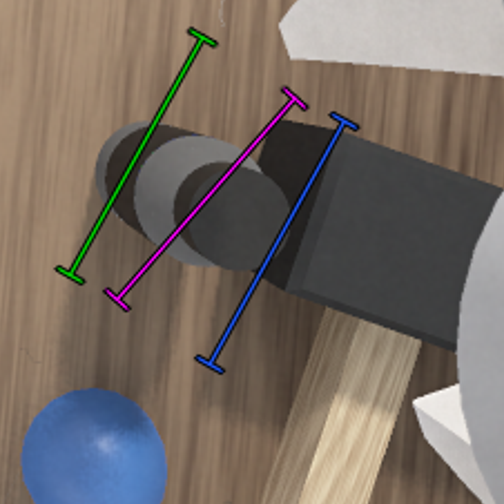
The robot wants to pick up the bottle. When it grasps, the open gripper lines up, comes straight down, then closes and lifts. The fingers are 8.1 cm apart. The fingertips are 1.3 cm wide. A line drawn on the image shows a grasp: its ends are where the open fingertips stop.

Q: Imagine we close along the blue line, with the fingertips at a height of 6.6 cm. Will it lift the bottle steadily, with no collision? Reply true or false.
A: false
